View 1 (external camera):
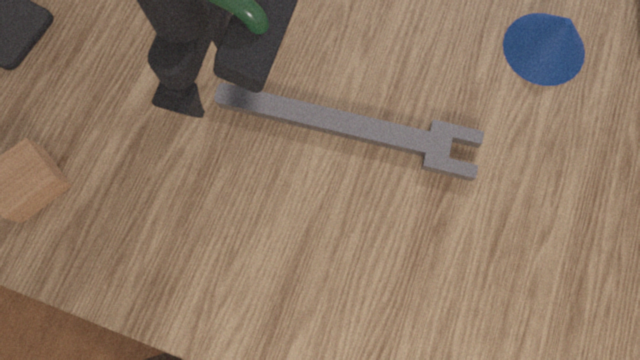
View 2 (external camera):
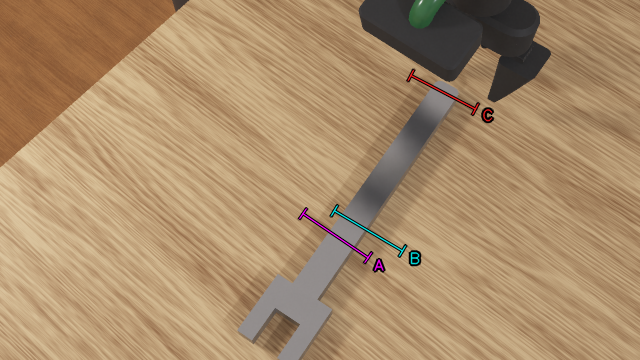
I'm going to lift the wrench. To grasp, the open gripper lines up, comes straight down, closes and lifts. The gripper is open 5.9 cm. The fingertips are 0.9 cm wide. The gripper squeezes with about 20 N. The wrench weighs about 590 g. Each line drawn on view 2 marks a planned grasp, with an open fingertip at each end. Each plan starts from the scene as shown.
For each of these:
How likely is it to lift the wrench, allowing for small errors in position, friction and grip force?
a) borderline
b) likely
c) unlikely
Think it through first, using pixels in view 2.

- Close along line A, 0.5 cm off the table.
Open fingertips: [303, 213] and [368, 257]
Way in: clear.
The fingers overlap it by 0.7 cm from their tips.
Width at the pads: 2.0 cm
Once gripped, the pads press on it head-on.
Weight: about 590 g
Center of mass: [355, 221], 1.7 cm horizontally from the middle of where it's gripped
The pads can hold that.
Answer: b

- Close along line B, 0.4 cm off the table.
Open fingertips: [334, 210] and [402, 251]
Way in: clear.
The fingers overlap it by 0.9 cm from their tips.
Width at the pads: 2.0 cm
Once gripped, the pads press on it head-on.
Weight: about 590 g
Center of mass: [355, 221], 0.0 cm horizontally from the middle of where it's gripped
The pads can hold that.
Answer: b
